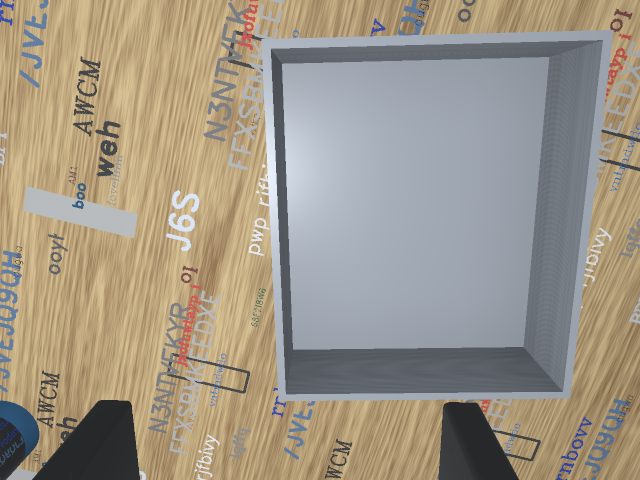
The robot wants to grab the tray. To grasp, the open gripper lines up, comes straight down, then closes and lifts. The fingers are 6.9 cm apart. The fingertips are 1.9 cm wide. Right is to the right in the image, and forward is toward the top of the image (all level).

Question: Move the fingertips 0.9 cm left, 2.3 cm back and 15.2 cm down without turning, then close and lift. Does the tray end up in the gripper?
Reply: Yes.
